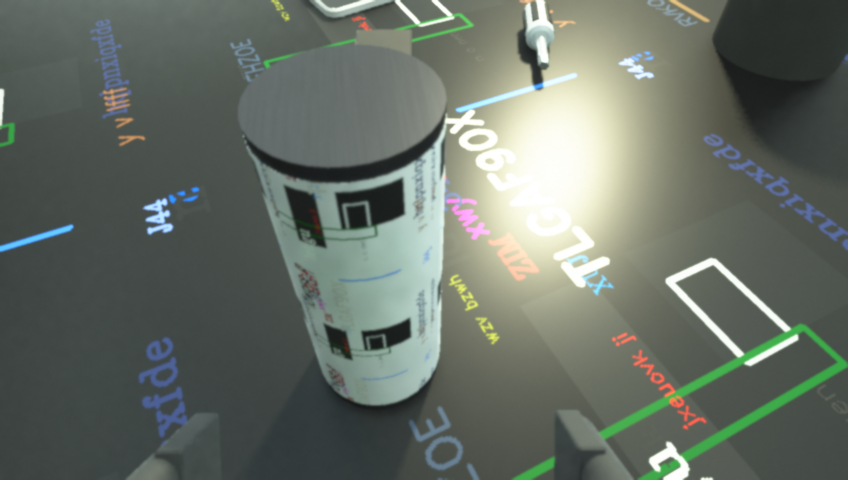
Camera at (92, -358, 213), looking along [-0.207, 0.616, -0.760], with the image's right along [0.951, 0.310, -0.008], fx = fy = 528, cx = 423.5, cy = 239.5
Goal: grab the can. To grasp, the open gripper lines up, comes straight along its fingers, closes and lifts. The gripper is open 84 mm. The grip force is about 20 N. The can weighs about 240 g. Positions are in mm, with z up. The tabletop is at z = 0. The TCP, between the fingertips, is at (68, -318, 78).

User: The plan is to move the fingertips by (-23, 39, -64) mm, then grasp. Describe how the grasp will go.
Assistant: It slips out as the fingers close.

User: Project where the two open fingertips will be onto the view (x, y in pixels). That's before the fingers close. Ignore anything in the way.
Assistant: (271, 393) and (482, 391)

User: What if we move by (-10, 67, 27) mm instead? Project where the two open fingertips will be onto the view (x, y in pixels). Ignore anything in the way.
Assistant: (288, 188) and (572, 185)

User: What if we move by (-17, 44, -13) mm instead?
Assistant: (260, 318) and (515, 315)

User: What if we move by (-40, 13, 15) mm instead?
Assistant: (97, 332) and (418, 329)

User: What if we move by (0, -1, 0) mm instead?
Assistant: (219, 453) and (553, 450)

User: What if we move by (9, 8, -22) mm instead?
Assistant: (285, 458) and (575, 455)
